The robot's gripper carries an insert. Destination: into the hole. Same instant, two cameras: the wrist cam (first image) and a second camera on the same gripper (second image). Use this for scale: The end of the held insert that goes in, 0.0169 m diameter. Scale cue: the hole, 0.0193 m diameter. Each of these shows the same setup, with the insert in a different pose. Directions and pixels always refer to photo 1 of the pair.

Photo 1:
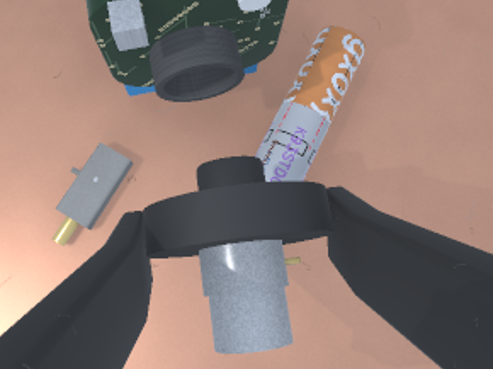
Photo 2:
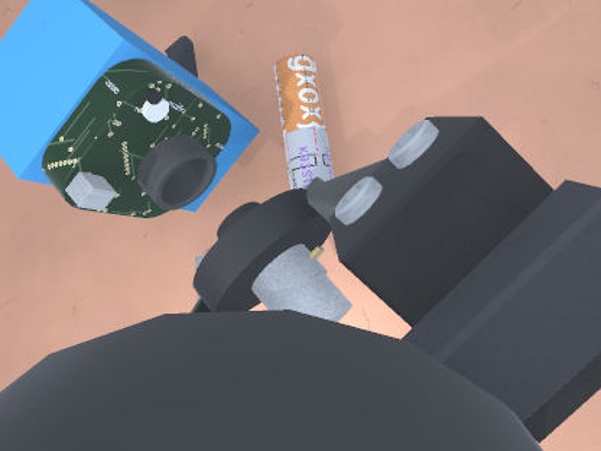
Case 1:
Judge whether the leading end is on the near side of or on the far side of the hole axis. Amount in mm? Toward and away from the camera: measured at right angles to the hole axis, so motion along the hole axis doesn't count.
far side, 0.7 mm
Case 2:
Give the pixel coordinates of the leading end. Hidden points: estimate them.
(228, 164)

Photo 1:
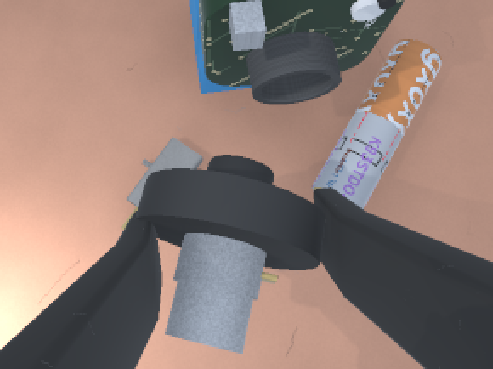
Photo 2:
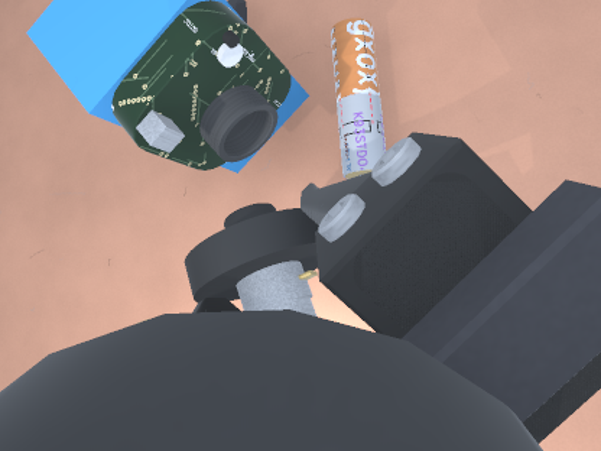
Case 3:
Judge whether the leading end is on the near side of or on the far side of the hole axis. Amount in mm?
near side, 3.0 mm
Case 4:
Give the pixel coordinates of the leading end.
(241, 167)
